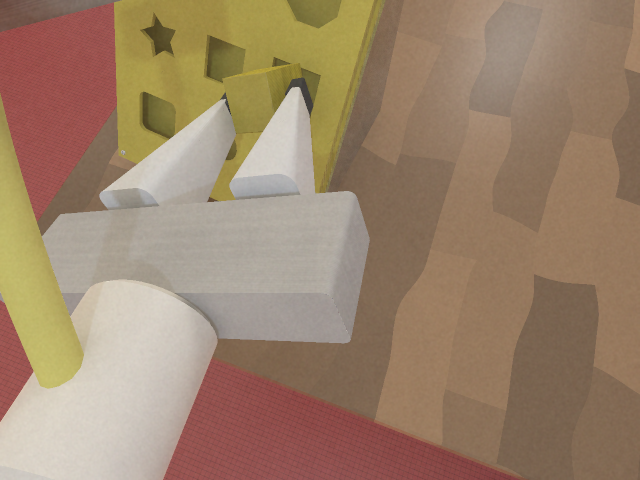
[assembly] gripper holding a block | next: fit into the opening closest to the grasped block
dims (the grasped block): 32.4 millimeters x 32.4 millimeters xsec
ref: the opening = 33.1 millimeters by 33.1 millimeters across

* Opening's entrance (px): [291, 91]
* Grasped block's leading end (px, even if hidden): [284, 92]
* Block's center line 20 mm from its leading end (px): [265, 99]
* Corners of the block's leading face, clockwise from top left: [259, 69], [299, 63], [309, 116], [269, 119]
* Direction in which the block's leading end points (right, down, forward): [0.50, -0.44, 0.75]
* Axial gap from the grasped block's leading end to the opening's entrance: 7.0 mm
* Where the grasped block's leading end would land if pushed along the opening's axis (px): [288, 90]
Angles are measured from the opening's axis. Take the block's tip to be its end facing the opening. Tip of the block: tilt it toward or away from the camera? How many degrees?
Away, 6°
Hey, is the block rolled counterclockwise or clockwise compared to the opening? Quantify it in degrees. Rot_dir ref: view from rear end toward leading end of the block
28° counterclockwise
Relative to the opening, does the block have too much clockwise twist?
No.
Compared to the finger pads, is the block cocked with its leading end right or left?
Right
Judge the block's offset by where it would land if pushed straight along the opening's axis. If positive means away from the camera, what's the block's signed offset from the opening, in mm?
+1.5 mm
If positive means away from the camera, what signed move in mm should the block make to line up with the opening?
-1.5 mm
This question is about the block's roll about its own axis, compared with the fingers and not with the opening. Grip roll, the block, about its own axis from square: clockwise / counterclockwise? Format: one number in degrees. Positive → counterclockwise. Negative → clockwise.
-1
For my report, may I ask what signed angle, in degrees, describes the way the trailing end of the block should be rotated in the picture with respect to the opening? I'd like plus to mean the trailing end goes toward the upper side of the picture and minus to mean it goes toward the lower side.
-7°
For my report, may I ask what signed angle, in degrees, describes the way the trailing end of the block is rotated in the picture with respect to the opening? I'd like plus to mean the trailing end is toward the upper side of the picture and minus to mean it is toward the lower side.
+7°
